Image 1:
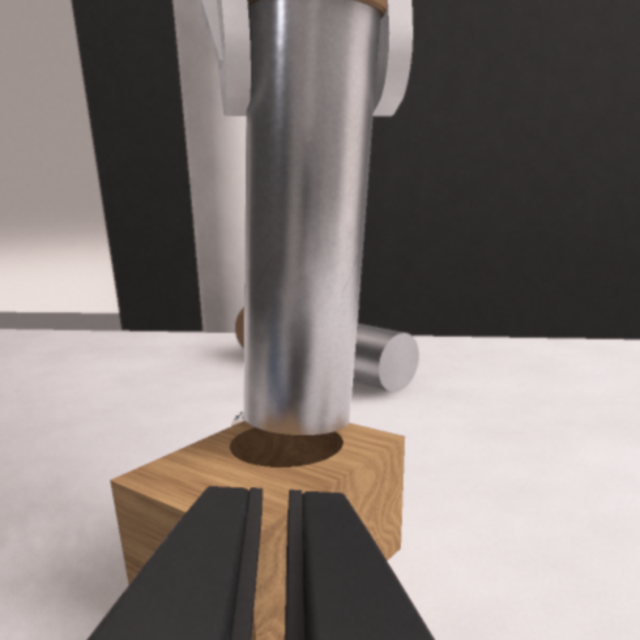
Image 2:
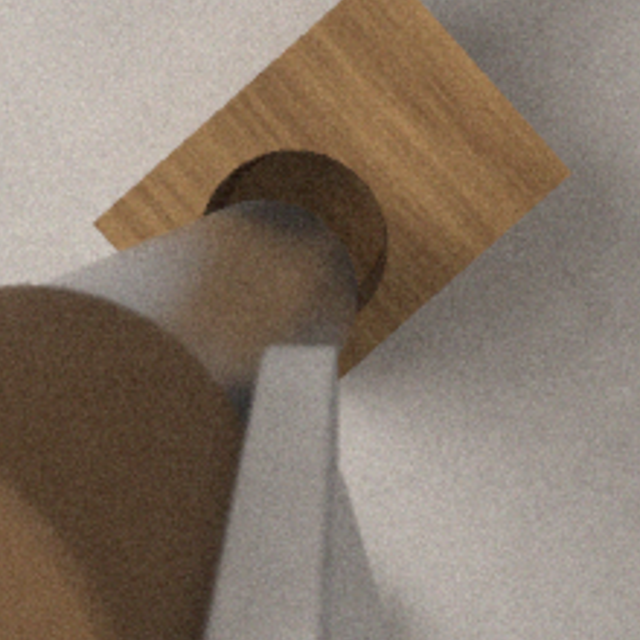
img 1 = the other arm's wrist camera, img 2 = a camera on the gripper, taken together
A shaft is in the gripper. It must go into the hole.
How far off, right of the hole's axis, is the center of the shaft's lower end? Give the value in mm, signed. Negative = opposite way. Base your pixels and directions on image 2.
-3.6
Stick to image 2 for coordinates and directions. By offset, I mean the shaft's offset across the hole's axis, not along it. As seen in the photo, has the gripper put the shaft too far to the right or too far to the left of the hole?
It has put it too far to the left.
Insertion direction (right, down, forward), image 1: [0.03, 0.92, 0.40]
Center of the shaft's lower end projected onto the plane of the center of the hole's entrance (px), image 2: x=267, y=289
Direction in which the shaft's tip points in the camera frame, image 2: [0.07, -0.06, 1.00]
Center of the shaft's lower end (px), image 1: x=296, y=416
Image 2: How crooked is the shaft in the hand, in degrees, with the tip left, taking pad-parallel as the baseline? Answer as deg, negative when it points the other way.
-4
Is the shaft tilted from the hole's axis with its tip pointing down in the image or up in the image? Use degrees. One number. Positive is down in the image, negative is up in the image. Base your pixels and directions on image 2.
-1
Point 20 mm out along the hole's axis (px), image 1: x=282, y=358
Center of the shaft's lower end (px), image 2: x=264, y=293
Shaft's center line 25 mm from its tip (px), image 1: x=301, y=309
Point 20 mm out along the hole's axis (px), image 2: x=282, y=261
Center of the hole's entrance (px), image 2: x=293, y=244
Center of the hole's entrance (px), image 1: x=286, y=443
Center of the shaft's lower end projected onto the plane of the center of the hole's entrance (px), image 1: x=297, y=431
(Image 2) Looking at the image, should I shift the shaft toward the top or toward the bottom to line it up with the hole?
Shift it toward the top of the image.
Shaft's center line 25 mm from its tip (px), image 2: x=225, y=330
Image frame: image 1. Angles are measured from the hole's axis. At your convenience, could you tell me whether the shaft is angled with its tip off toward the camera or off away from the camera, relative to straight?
Toward
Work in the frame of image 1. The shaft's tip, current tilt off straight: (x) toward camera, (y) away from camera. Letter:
x
